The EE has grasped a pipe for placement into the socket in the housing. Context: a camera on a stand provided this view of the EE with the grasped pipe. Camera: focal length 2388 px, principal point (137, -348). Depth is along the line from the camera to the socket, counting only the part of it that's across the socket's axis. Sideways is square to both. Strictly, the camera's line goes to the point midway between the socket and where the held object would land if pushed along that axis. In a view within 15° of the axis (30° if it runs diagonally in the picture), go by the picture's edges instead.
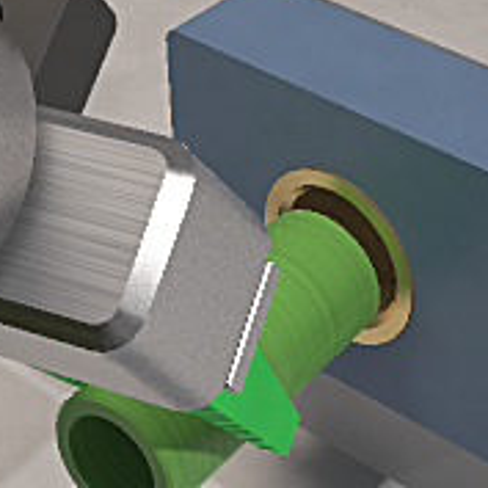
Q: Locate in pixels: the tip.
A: (321, 271)
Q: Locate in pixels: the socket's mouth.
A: (336, 257)
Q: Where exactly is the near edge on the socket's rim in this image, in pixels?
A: (371, 231)
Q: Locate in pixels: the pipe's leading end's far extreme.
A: (285, 297)
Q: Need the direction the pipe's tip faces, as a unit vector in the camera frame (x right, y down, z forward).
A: [0.62, -0.33, 0.72]
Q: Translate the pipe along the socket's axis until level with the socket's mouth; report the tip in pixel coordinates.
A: (335, 261)
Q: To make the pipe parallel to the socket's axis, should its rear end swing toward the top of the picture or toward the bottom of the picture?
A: up
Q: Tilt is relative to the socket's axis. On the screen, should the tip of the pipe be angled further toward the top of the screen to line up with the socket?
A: No
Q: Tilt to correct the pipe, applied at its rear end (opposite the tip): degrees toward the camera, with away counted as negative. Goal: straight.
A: -4°
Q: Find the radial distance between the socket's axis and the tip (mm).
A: 1
